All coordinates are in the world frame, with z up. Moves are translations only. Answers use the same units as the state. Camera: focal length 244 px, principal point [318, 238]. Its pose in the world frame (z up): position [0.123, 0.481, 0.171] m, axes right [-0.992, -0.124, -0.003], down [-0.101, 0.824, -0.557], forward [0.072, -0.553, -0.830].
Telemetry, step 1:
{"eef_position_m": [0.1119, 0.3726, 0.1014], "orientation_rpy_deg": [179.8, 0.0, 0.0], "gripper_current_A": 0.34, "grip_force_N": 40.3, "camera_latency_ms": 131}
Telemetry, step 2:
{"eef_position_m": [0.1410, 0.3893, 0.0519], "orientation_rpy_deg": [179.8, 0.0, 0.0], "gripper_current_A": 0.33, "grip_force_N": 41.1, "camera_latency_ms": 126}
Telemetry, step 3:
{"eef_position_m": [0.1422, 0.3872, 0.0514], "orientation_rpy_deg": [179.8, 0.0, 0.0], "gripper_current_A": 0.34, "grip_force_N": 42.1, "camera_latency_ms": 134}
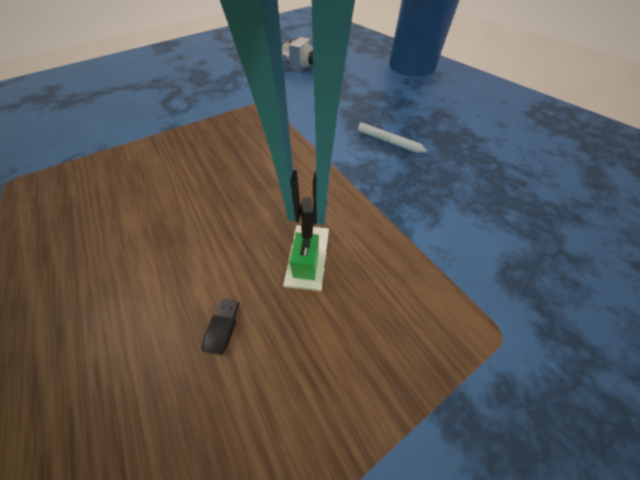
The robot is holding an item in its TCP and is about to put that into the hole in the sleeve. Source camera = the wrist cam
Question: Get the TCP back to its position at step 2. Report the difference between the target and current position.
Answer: [-0.0012, 0.0021, 0.0005]
